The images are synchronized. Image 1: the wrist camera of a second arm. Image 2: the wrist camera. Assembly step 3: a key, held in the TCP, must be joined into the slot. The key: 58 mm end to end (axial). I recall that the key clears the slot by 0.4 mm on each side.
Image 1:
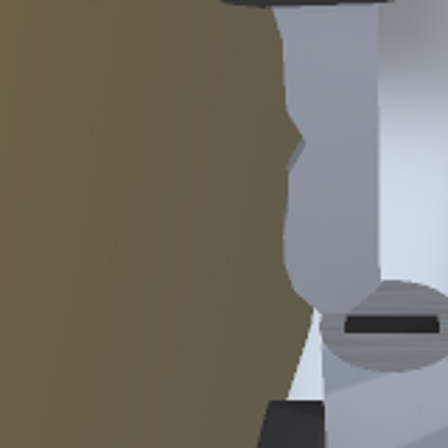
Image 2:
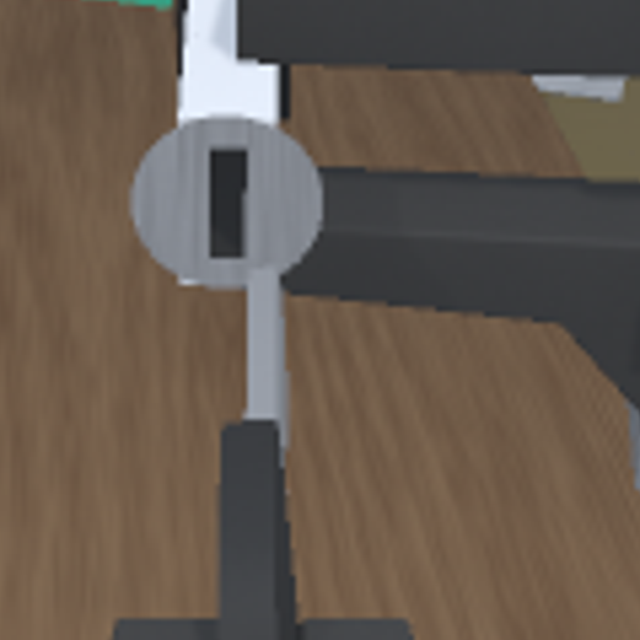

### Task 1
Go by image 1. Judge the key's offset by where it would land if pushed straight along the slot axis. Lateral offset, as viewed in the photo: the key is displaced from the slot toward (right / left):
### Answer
Left

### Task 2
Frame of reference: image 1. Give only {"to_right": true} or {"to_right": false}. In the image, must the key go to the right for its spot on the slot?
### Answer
{"to_right": true}

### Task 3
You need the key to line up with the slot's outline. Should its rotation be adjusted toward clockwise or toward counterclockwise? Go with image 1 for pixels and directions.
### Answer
It should be adjusted toward clockwise.

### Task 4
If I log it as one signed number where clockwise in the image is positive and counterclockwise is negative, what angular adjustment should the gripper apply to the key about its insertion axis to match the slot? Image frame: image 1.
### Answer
5°

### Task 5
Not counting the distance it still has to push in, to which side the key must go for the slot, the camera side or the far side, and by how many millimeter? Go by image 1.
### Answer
To the far side, 3.0 mm.

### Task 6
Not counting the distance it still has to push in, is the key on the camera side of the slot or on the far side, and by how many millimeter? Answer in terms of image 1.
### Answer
On the camera side, 3.0 mm.

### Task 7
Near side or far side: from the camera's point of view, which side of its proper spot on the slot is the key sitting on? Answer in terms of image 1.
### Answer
Near side
